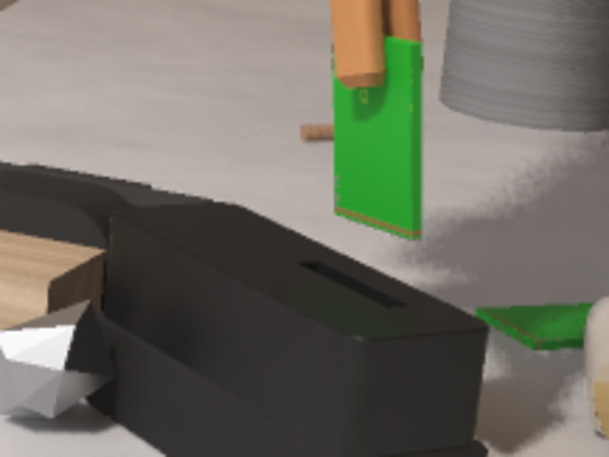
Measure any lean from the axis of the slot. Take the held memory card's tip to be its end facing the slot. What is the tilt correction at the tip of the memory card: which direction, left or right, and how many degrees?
Left, 7°
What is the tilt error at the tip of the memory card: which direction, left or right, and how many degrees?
Right, 7°
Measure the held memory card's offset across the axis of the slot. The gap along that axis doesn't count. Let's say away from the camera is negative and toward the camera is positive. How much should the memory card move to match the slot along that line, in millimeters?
+7 mm
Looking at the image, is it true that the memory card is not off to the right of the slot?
No
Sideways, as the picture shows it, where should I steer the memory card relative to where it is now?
Further left
